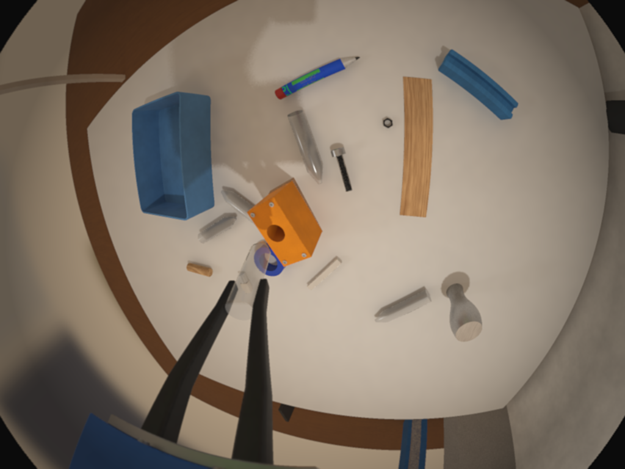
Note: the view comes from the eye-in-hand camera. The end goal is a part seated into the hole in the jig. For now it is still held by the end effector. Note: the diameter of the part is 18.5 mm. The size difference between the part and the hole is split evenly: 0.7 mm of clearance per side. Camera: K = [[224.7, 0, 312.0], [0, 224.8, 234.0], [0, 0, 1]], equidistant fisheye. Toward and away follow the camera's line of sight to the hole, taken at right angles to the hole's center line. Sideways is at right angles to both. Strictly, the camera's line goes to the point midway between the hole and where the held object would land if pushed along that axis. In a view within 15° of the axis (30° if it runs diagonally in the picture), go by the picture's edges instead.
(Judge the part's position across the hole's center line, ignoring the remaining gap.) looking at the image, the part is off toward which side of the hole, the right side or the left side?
the left side
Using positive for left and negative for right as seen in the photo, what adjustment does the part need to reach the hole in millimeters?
-3.5 mm
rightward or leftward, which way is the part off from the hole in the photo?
leftward
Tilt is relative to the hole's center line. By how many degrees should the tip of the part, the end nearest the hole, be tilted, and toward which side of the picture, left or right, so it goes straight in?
9.4° to the right
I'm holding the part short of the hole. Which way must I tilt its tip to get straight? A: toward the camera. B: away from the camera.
A
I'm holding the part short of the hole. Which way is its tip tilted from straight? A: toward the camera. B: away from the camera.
B
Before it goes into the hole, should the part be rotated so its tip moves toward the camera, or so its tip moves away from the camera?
It should be rotated so its tip moves toward the camera.
